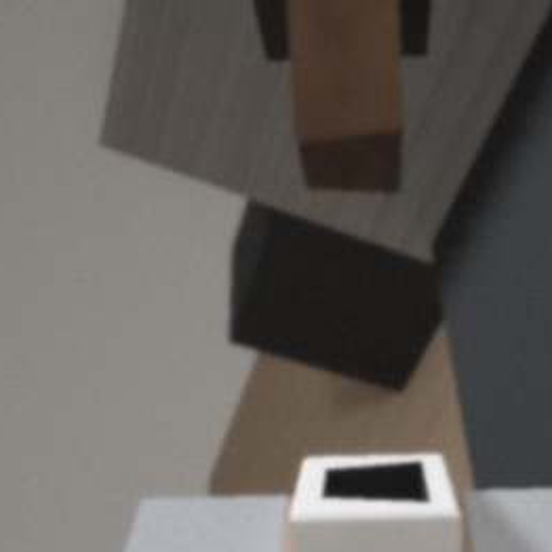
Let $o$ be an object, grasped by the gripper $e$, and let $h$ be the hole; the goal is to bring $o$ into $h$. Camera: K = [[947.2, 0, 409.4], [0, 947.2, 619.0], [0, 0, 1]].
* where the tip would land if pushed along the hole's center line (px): x=362, y=487
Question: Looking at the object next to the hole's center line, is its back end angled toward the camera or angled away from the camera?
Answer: away
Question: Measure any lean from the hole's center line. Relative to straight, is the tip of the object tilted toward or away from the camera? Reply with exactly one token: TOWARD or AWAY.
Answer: TOWARD
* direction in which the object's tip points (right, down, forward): [0.05, 1.00, 0.07]
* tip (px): x=350, y=166
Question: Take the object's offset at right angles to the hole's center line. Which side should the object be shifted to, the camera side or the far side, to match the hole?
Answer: The far side, 2 mm.
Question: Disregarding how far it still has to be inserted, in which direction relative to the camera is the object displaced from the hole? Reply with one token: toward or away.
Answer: toward
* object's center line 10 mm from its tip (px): x=344, y=27
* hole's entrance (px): x=374, y=481
